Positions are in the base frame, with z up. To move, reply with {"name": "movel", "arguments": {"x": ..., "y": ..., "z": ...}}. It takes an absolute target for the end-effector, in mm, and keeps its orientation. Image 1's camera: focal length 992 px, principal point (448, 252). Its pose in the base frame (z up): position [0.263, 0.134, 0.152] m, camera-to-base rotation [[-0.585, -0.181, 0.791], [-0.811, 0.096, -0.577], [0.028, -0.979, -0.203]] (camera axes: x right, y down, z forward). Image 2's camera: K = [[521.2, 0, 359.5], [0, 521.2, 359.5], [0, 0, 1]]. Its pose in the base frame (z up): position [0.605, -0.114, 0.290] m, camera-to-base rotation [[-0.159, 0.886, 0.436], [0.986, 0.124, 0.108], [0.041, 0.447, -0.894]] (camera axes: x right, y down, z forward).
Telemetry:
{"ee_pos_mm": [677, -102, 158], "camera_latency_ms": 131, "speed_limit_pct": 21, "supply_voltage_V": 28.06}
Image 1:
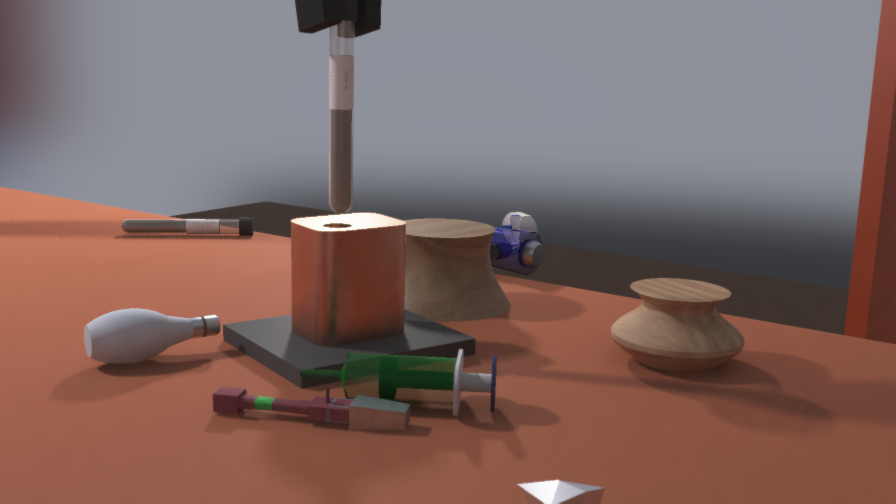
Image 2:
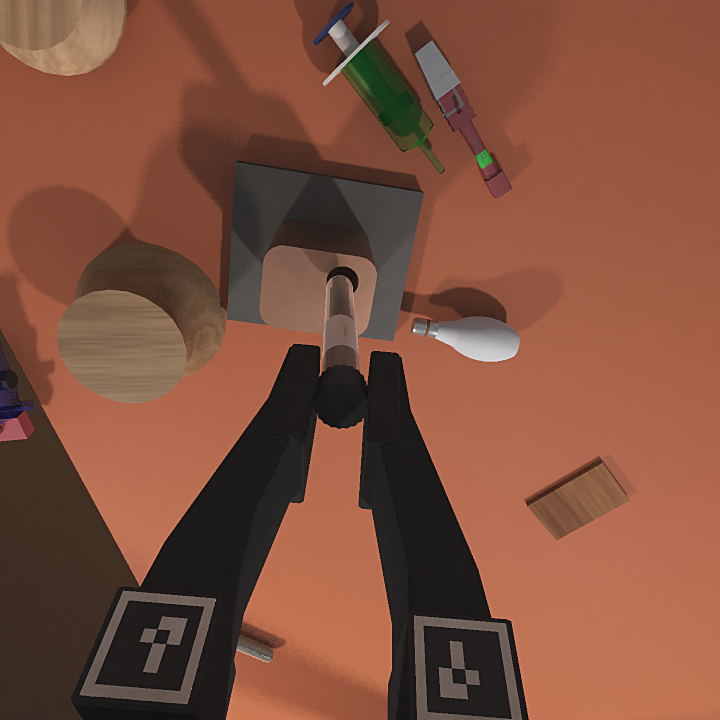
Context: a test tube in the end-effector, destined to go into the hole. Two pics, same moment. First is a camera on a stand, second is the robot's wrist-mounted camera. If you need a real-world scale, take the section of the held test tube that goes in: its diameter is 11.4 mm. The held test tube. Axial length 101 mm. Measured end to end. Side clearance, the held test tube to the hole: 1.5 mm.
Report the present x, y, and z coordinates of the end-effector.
[677, -102, 158]
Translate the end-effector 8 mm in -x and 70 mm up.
{"name": "movel", "arguments": {"x": 669, "y": -102, "z": 228}}
